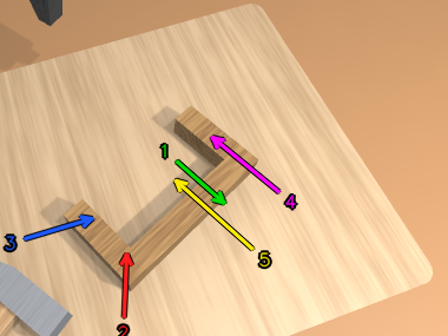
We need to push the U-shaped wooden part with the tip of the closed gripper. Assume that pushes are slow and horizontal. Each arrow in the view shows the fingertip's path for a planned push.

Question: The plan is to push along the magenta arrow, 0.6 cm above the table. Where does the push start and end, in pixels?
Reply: From (278, 191) to (212, 137)

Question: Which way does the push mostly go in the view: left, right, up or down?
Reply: left

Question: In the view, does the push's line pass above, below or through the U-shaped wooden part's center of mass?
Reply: Above it

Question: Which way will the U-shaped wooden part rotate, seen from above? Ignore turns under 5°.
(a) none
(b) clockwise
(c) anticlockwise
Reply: c
